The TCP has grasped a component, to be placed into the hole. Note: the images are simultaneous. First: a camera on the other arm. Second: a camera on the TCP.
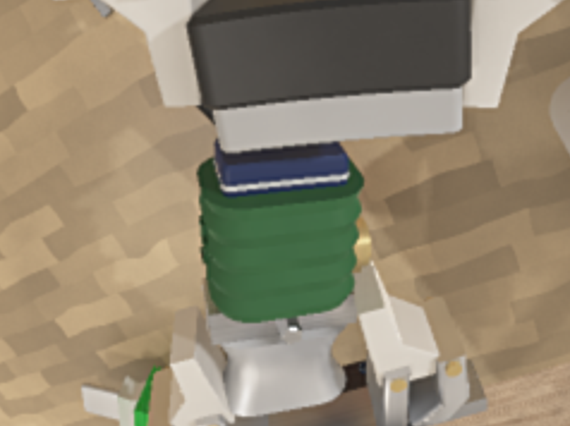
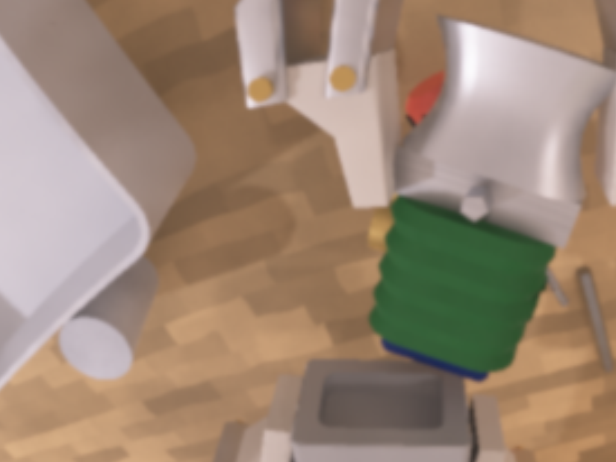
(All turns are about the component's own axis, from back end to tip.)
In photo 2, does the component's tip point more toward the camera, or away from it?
Away
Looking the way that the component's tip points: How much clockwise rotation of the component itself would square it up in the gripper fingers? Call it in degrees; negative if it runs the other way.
-9.7
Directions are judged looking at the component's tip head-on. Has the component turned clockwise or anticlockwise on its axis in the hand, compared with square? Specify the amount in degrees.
9.7° anticlockwise
